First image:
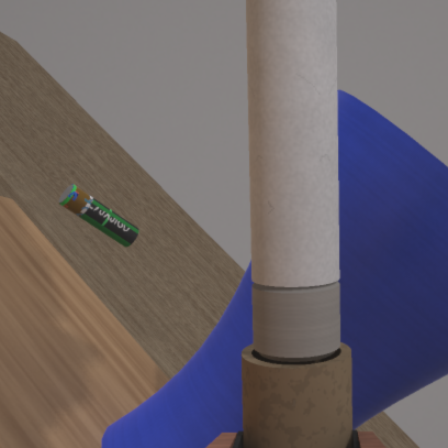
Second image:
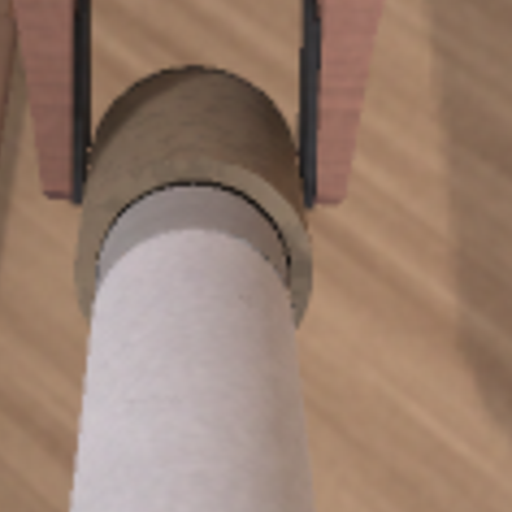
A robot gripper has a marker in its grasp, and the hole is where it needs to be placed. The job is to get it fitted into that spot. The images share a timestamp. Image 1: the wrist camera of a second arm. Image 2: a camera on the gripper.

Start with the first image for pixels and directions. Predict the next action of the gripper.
It's lined up and straight, so push it straight in.
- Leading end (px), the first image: (296,350)
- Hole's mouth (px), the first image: (296,351)
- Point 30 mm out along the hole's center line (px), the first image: (293,175)
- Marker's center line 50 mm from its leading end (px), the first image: (291,53)
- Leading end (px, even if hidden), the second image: (192,272)
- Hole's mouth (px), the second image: (193,273)
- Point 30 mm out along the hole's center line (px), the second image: (194,416)
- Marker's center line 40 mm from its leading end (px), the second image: (193,475)
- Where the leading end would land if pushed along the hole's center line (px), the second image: (192,272)
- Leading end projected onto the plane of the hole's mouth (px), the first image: (296,351)
